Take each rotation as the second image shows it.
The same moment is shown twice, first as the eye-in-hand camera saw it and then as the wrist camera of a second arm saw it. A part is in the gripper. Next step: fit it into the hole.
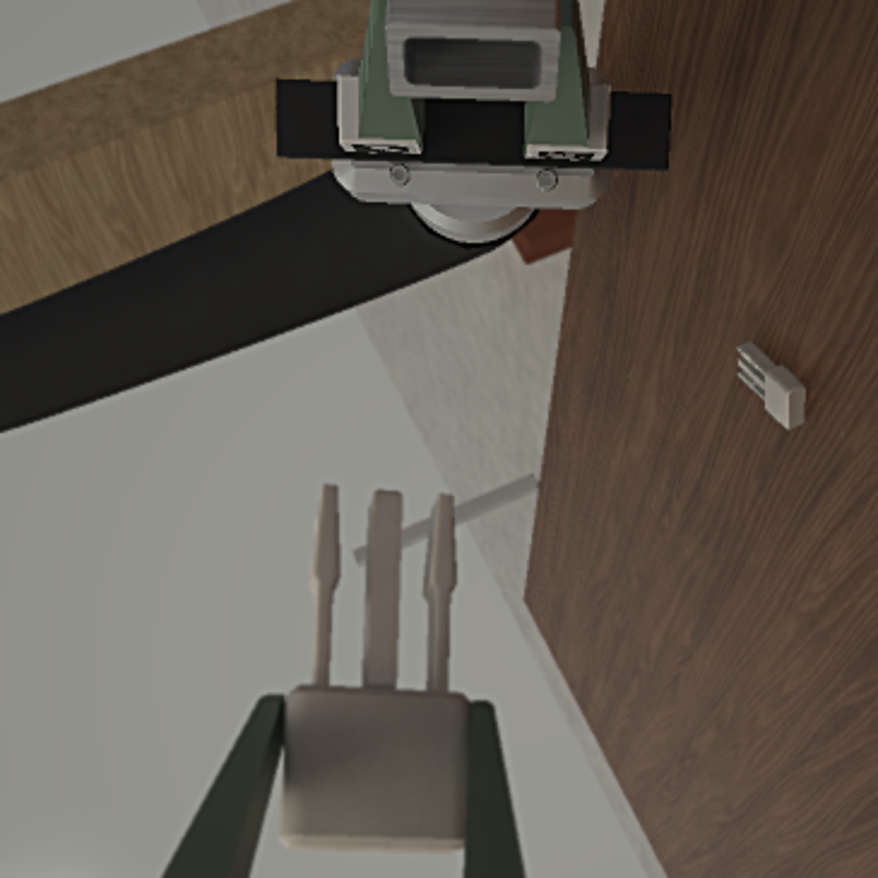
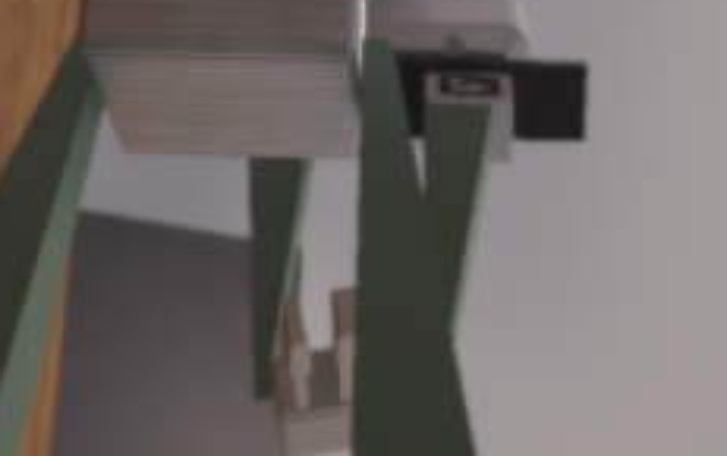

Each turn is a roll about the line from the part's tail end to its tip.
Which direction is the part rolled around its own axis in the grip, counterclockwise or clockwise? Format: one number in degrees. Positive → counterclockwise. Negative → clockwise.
11
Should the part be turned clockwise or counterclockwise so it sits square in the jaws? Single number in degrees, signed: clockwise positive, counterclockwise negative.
11
